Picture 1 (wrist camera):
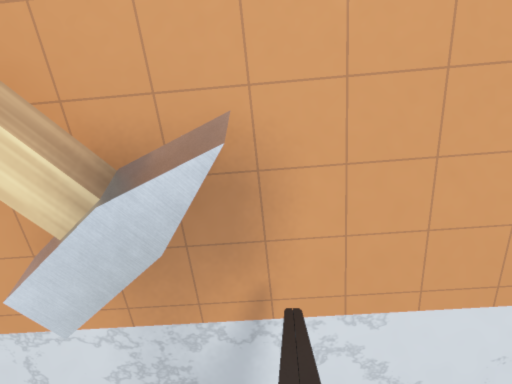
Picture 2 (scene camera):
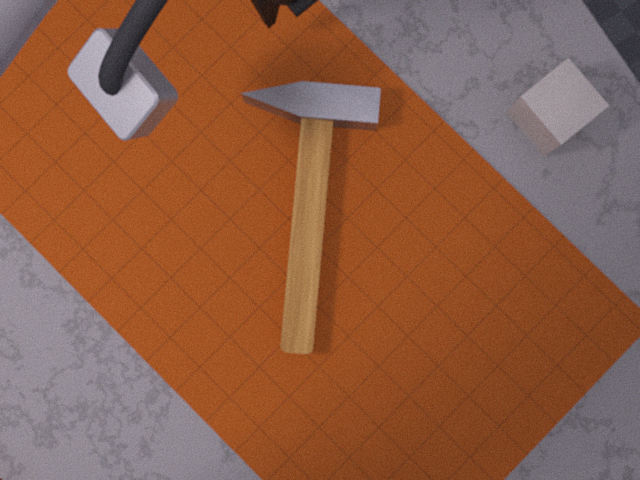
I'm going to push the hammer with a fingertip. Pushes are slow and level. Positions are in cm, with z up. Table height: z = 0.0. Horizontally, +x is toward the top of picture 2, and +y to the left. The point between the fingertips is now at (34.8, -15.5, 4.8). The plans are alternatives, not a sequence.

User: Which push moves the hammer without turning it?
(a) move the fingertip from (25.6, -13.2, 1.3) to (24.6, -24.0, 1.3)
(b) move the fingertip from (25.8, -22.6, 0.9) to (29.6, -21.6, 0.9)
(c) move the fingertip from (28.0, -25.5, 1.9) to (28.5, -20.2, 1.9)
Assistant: (c)

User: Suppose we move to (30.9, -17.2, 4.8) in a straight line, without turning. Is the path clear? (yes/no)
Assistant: yes

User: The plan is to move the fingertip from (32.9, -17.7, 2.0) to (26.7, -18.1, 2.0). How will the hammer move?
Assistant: It slides, and turns counterclockwise by about 40° (seen from above).
